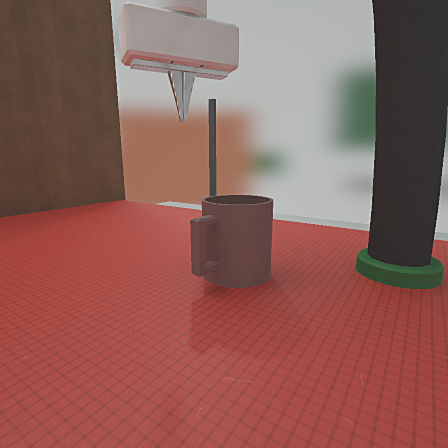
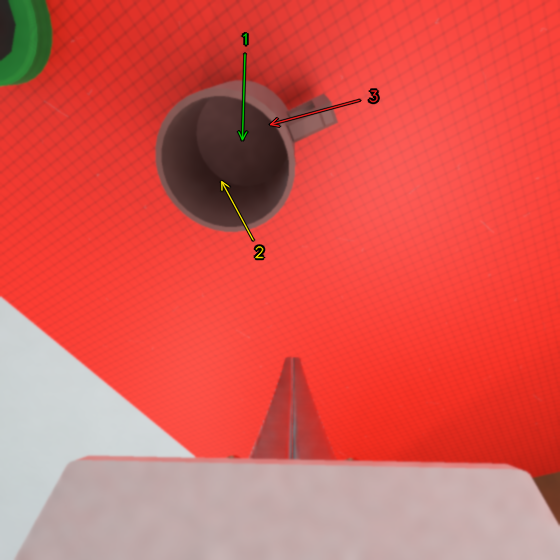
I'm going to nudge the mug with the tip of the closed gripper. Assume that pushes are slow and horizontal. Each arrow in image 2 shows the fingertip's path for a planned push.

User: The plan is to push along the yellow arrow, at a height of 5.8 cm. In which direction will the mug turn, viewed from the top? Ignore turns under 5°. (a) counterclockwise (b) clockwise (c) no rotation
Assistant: b
